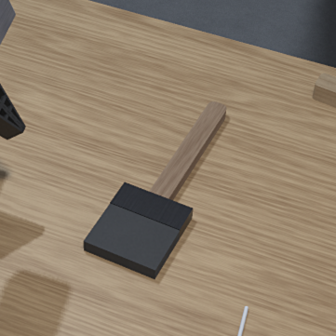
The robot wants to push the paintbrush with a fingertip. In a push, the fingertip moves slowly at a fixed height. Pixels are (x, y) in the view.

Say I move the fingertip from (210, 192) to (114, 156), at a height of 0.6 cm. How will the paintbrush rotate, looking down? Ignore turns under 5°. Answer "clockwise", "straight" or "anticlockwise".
anticlockwise
